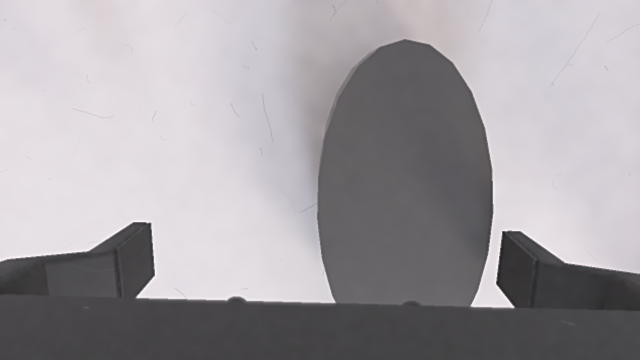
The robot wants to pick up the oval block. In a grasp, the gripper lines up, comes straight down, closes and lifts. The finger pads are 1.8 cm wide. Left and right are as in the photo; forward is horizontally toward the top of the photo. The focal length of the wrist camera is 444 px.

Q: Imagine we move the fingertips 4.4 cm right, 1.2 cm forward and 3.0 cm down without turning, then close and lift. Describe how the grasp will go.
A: It's held firmly, and lifts cleanly.

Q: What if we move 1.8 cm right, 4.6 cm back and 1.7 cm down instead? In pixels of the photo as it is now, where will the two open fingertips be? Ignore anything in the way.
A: (229, 345) and (518, 353)

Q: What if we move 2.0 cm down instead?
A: (174, 228) and (478, 235)
